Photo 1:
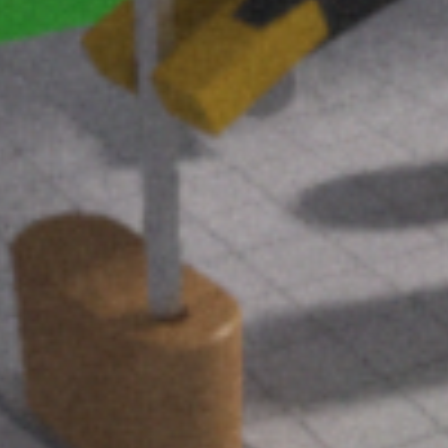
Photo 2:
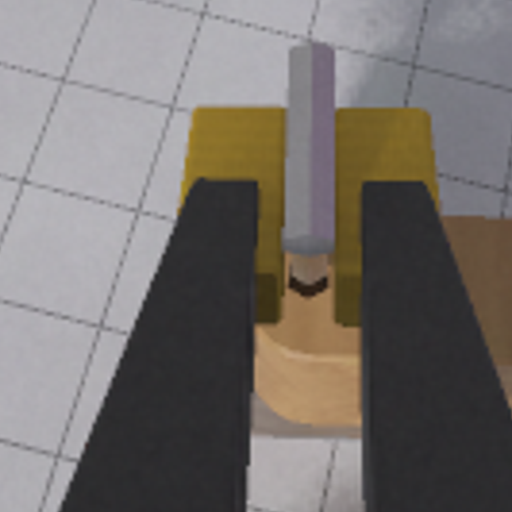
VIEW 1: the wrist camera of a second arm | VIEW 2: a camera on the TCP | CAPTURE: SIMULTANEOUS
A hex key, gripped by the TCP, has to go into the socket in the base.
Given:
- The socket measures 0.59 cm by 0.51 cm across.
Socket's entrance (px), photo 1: [170, 313]
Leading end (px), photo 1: [165, 309]
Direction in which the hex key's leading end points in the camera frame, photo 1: [0.00, 0.84, 0.54]
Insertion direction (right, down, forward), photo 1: [0.00, 0.84, 0.54]
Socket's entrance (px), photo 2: [308, 276]
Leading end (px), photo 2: [308, 266]
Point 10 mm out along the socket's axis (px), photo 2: [308, 245]
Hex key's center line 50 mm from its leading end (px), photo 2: [311, 67]
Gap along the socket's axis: 1 mm
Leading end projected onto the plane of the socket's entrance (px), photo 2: [308, 269]
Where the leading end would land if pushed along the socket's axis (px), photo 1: [165, 315]
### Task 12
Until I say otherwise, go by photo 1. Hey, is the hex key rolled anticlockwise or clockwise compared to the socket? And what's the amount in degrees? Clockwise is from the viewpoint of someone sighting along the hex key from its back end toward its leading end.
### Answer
0°
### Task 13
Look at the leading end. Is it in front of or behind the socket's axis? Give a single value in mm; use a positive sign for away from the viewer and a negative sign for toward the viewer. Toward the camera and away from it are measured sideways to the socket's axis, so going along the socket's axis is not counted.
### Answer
-1
